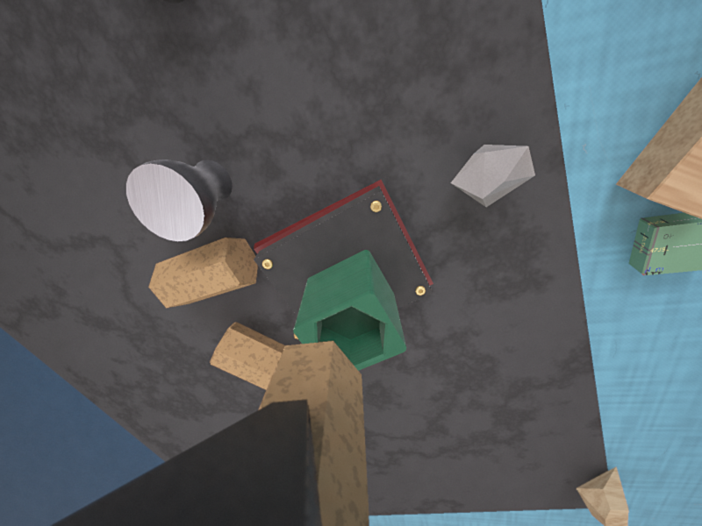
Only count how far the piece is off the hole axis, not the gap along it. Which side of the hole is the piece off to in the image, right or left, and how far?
Left, 12.4 mm
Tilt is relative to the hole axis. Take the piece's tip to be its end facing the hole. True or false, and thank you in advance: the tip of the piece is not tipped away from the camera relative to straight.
False
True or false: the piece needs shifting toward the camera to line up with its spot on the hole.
False
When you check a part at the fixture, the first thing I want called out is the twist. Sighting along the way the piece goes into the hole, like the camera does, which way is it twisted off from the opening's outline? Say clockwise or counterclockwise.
clockwise
